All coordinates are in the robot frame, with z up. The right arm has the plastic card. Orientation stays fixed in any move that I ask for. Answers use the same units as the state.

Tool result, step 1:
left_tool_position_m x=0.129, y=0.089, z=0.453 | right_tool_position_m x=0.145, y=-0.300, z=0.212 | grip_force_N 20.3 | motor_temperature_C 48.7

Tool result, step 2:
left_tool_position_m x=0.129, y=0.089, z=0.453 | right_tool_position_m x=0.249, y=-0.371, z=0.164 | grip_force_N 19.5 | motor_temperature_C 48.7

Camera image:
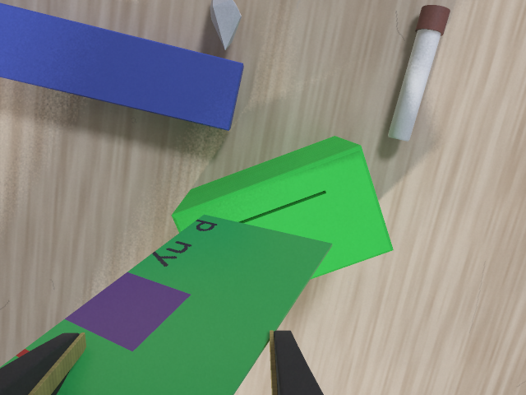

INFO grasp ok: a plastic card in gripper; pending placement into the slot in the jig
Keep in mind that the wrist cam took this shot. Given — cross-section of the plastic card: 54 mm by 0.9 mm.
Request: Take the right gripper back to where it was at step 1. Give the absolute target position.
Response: x=0.145, y=-0.300, z=0.212
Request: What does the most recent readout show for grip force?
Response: 19.5 N
